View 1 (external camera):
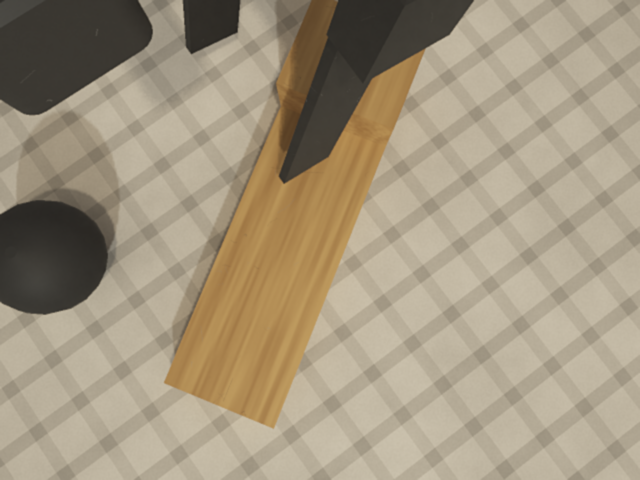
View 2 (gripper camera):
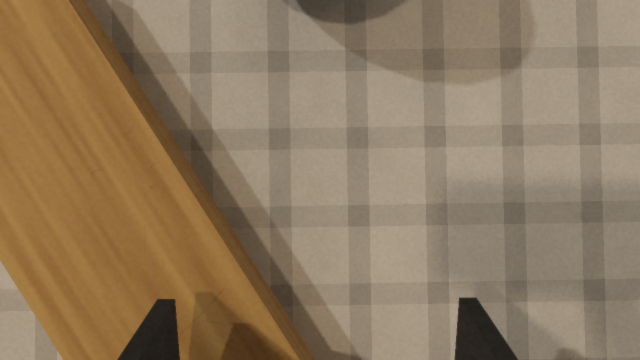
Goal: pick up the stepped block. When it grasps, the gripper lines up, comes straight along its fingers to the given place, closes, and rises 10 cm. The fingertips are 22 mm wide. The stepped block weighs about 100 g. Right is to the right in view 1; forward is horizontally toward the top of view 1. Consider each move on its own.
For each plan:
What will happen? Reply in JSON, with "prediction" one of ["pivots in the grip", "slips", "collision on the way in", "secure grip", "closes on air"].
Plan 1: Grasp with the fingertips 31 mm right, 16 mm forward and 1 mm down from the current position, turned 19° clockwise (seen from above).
{"prediction": "collision on the way in"}
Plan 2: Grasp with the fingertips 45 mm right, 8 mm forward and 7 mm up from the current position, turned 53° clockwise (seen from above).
{"prediction": "secure grip"}
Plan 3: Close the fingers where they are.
{"prediction": "slips"}
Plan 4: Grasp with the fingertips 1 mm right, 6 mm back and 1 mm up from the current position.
{"prediction": "slips"}
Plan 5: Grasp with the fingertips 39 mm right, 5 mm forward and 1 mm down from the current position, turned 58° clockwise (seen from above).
{"prediction": "secure grip"}
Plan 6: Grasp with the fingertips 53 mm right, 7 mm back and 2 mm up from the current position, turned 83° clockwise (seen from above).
{"prediction": "slips"}
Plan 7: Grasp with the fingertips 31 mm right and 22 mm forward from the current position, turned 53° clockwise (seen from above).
{"prediction": "secure grip"}
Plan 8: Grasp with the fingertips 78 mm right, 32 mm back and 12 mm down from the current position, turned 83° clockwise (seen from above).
{"prediction": "closes on air"}
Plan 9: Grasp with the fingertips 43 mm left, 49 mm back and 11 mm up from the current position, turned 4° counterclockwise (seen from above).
{"prediction": "closes on air"}
